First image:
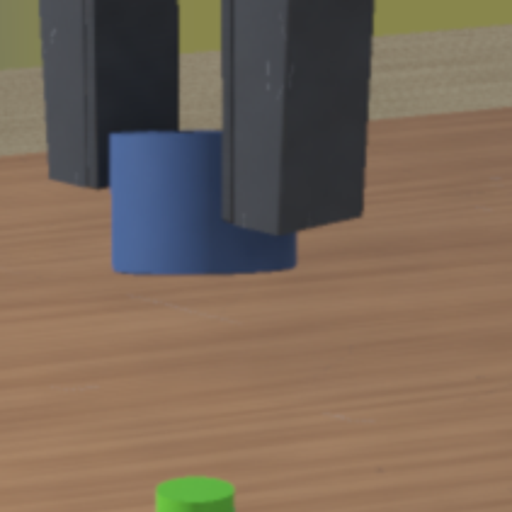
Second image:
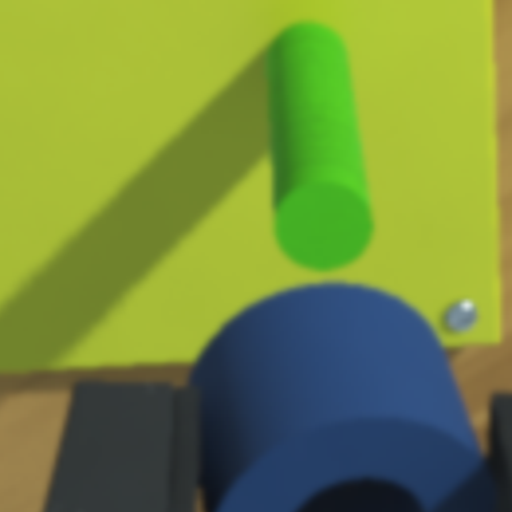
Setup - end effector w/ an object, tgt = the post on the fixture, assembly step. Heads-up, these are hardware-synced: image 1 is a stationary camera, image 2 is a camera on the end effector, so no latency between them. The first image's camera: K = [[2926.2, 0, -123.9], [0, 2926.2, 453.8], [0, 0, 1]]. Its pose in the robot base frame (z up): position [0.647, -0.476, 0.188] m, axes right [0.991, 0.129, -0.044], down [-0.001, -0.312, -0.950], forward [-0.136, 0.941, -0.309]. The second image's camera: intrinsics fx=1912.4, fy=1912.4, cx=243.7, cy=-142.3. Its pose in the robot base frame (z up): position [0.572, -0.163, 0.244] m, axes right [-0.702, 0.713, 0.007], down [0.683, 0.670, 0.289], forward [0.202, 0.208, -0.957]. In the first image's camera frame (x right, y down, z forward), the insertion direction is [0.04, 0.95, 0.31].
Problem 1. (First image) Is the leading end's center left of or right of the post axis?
right
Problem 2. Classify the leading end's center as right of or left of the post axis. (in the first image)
right
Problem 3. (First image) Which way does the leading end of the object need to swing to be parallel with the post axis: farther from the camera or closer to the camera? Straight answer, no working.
farther
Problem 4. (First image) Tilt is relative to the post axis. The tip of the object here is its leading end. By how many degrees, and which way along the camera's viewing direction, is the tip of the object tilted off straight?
11° toward the camera
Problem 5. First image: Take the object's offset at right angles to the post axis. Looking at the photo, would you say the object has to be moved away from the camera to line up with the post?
Yes
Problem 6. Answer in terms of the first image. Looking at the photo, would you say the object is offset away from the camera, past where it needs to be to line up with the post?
No
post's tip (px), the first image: (195, 489)
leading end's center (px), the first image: (204, 269)
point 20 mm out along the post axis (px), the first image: (193, 352)
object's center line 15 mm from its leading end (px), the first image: (202, 159)
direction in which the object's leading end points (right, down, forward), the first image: [0.03, 0.99, 0.13]
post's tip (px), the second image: (323, 226)
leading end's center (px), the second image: (316, 390)
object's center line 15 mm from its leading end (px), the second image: (347, 504)
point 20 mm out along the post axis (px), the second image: (332, 321)
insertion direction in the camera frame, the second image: [-0.01, -0.29, 0.96]
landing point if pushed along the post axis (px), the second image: (304, 227)
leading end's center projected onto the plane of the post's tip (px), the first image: (206, 492)
